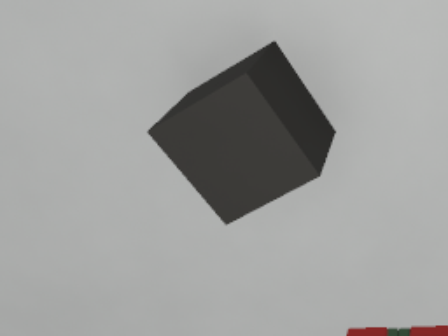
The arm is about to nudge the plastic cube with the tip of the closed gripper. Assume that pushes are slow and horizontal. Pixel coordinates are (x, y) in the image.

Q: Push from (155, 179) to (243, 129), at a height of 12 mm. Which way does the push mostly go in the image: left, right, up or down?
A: right

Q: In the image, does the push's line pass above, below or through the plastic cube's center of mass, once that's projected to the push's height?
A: Through it

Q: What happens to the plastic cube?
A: It slides along with almost no turn.
